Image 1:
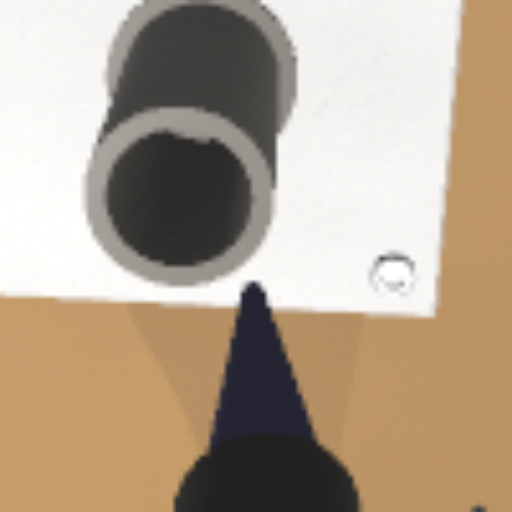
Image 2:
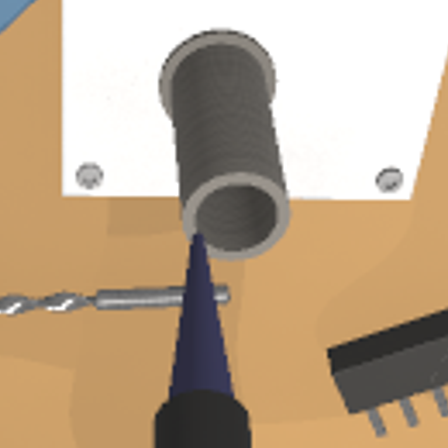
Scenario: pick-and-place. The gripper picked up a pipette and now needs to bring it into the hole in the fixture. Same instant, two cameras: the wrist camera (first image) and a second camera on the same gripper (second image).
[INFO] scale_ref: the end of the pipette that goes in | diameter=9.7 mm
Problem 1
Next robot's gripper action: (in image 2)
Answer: Swing the pipette's rear end 3° right, pivoting on its tip. Shift the pipette 6 mm right and 6 mm away from the camera. Then slide it straight in.
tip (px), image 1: [253, 291]
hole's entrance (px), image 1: [179, 198]
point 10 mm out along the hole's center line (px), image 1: [171, 237]
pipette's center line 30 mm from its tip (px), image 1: [263, 450]
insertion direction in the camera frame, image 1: [0.00, -0.37, 0.93]
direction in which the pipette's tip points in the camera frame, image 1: [-0.05, -0.37, 0.93]
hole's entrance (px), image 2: [236, 218]
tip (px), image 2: [197, 237]
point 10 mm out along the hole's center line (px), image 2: [241, 257]
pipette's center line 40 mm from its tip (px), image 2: [201, 426]
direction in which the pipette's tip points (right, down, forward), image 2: [0.03, -0.74, 0.67]
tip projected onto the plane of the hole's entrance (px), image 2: [193, 195]
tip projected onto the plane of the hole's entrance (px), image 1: [256, 246]
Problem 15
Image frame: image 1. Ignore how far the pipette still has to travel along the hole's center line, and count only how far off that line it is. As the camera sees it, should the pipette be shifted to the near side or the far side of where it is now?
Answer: the near side
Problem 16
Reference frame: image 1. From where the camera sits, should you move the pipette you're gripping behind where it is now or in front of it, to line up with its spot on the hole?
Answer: In front
